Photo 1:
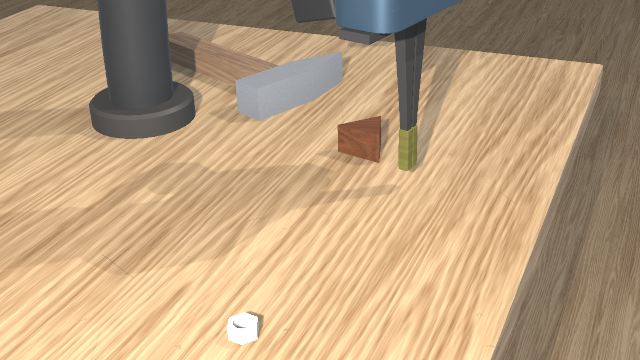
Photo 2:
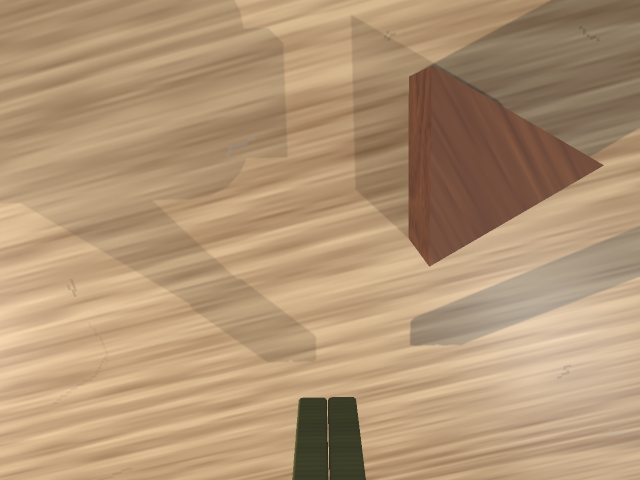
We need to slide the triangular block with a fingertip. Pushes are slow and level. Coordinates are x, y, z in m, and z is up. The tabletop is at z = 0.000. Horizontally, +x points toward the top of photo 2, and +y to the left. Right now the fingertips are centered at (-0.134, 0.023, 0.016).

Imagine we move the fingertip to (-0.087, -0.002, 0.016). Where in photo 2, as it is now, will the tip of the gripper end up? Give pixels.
(447, 212)

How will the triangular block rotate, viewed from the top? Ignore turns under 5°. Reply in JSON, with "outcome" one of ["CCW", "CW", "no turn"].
{"outcome": "no turn"}

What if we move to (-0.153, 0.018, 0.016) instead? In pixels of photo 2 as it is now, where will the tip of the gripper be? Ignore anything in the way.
(346, 476)

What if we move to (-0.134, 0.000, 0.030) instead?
(442, 452)
